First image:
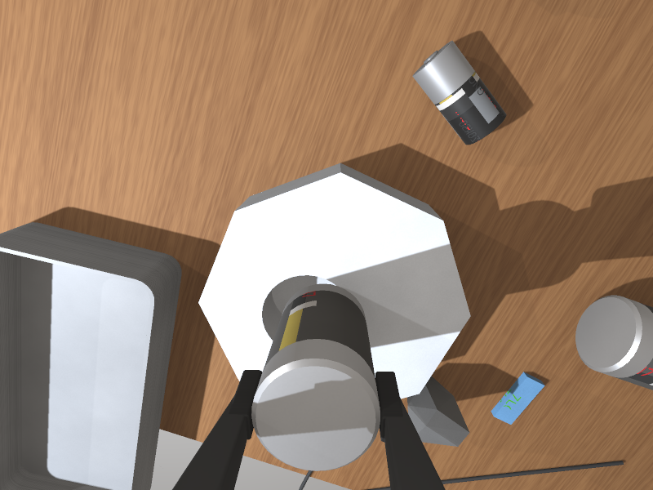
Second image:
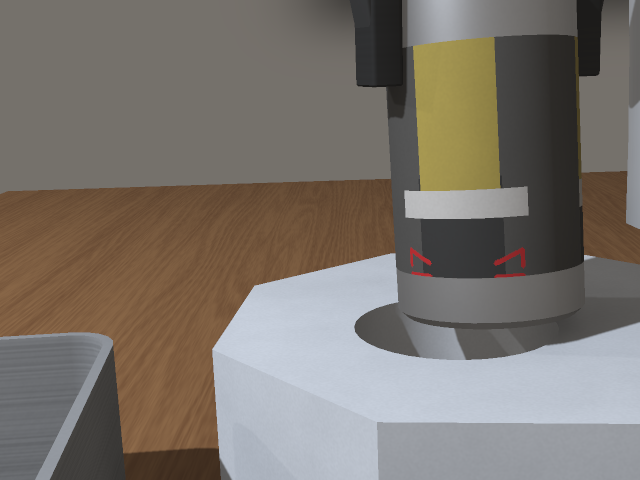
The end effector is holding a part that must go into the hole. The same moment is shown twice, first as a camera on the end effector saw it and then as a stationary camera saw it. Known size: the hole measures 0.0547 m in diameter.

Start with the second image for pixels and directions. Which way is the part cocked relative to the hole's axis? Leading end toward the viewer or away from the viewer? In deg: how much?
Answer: toward, 4.7°
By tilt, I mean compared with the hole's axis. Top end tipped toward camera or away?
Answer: away
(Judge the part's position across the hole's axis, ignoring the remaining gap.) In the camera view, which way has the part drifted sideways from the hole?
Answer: To the right
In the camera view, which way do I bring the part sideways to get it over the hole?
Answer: To the left
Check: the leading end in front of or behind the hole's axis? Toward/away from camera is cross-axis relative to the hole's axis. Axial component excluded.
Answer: behind
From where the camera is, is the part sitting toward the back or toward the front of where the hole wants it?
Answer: back
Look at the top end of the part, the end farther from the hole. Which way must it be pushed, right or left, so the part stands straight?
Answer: Right
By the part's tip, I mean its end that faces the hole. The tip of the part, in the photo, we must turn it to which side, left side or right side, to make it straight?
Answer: left
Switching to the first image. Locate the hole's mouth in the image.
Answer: x=307, y=317
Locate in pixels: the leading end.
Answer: x=323, y=322
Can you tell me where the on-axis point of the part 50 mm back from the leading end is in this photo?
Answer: x=319, y=367
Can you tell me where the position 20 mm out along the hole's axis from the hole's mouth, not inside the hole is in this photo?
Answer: x=304, y=334
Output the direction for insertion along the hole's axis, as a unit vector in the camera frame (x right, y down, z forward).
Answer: [0.03, -0.32, 0.95]
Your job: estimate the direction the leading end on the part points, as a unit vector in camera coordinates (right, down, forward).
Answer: [0.03, -0.24, 0.97]
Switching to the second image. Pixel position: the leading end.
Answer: x=490, y=309
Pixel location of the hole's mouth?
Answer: x=454, y=325
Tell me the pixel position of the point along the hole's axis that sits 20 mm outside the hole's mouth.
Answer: x=454, y=253
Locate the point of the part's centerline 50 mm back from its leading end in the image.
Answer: x=482, y=125
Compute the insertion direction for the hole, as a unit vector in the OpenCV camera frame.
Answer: [0.04, 0.98, 0.21]
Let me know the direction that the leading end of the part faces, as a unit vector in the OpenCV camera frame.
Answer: [0.07, 0.99, 0.12]
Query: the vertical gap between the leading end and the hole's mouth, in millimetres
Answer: 3 mm
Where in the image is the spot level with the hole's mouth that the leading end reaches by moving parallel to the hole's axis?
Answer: x=490, y=321
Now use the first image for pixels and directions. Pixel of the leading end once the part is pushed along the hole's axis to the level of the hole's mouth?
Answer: x=323, y=319
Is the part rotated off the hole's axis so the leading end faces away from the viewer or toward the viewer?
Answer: away
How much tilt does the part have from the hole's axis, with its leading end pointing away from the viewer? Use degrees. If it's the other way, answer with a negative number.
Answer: 5.3
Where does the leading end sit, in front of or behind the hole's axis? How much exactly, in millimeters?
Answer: 0 mm
